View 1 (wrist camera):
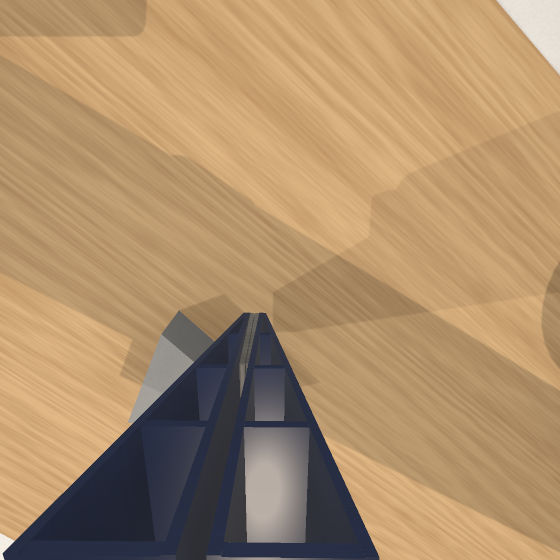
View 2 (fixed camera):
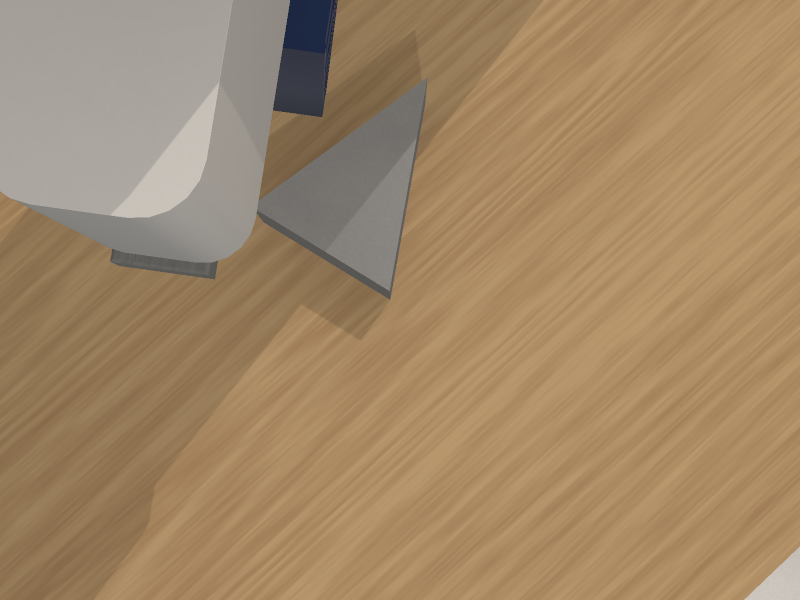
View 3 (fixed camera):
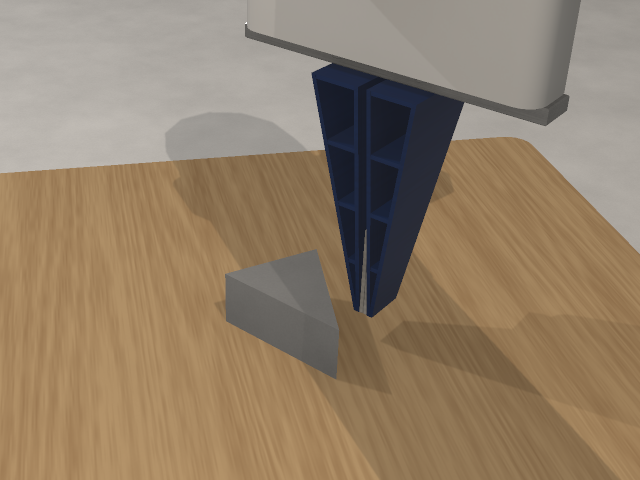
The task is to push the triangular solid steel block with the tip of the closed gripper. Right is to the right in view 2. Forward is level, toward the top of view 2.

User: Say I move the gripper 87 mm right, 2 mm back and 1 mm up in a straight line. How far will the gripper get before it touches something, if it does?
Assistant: About 15 mm
